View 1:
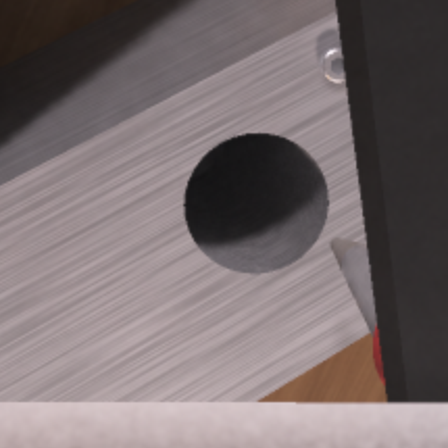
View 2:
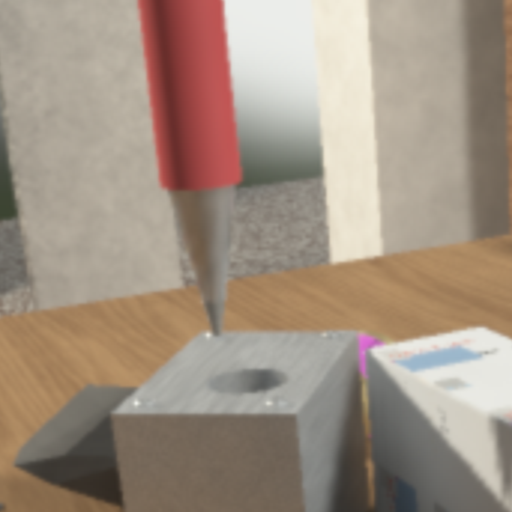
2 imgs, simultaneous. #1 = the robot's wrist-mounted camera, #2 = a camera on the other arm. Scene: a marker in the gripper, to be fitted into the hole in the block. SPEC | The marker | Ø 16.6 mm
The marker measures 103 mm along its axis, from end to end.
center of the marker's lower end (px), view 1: x=337, y=243
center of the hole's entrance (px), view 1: x=258, y=204
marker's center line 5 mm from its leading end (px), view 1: x=352, y=256
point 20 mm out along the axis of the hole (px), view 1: x=314, y=254
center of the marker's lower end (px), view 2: x=217, y=335
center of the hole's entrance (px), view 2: x=248, y=380
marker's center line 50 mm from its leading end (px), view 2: x=190, y=92
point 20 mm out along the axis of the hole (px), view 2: x=238, y=291
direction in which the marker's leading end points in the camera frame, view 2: [0.07, 0.92, 0.39]
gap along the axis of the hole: 11 mm
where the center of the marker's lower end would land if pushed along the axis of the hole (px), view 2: x=223, y=387
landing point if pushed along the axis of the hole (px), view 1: x=304, y=216
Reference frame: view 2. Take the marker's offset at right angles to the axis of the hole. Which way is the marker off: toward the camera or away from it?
Toward the camera, 3 mm.
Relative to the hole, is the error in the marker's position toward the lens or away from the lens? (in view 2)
Toward the lens
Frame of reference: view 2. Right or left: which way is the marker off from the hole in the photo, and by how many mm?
Left, 5 mm
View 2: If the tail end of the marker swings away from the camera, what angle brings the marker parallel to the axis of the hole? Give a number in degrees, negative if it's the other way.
0
